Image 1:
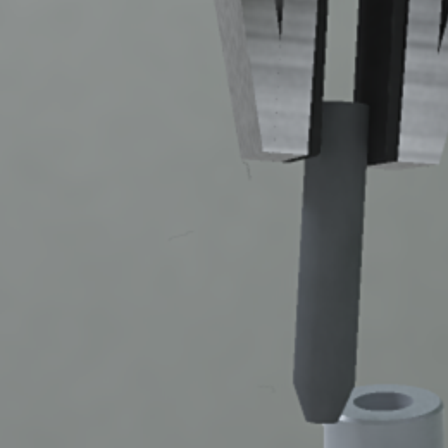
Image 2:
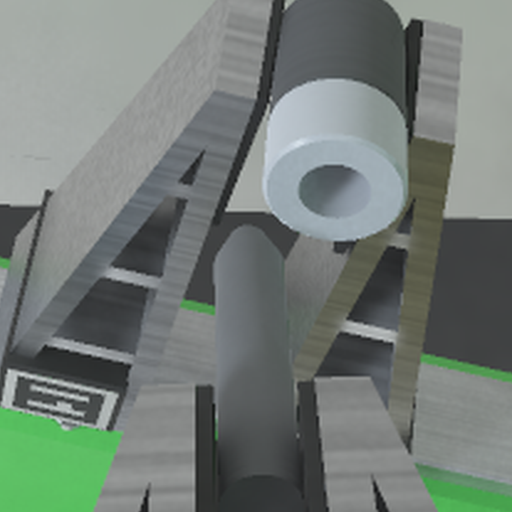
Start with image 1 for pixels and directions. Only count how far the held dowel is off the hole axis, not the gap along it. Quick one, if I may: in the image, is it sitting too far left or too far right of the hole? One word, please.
left
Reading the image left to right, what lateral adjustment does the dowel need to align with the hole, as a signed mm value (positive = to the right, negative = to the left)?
+7 mm
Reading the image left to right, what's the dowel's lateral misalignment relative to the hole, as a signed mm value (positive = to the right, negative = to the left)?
-7 mm
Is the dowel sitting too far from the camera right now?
No
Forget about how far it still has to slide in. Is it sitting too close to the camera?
Yes
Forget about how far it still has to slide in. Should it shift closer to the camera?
No
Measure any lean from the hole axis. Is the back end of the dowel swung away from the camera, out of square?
Yes
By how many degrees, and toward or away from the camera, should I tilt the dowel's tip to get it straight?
9 degrees, away from the camera.
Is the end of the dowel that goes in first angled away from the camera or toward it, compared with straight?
toward
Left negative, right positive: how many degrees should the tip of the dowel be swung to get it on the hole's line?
4°
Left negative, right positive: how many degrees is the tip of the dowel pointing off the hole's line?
-4°
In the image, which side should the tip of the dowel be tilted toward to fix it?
Right
